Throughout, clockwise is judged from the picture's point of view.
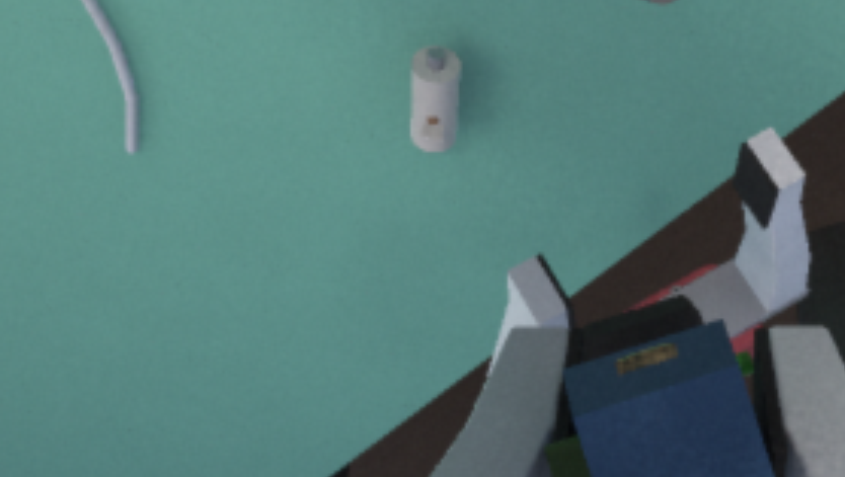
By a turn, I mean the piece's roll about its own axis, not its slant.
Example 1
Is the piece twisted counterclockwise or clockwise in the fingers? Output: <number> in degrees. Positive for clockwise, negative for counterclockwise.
-17.5
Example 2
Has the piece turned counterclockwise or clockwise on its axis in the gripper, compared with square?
counterclockwise
